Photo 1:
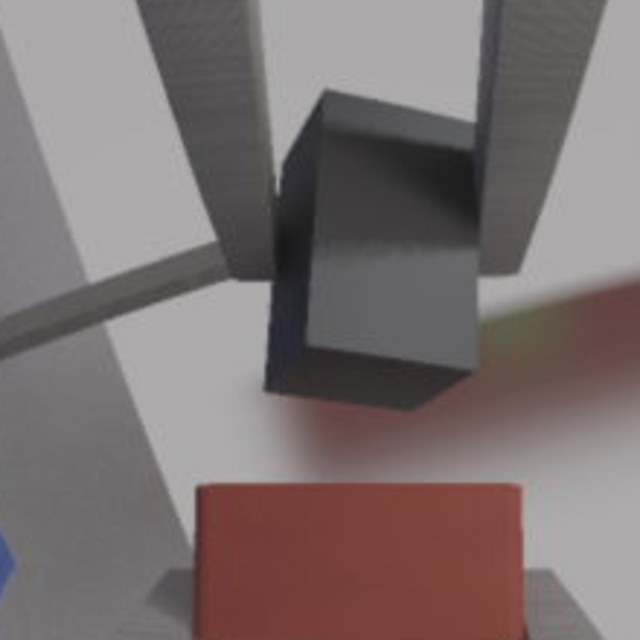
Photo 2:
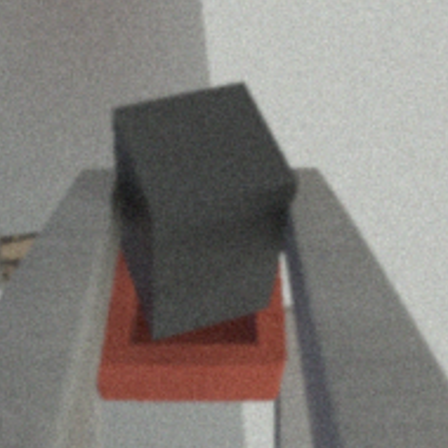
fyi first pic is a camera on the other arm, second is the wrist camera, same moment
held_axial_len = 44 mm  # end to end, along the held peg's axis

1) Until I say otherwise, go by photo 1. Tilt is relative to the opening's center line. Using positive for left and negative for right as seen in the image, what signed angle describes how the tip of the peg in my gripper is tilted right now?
2°

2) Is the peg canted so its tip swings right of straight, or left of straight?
Left

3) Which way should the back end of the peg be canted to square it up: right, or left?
It should be canted left.

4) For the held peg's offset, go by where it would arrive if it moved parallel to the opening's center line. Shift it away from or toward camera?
Away
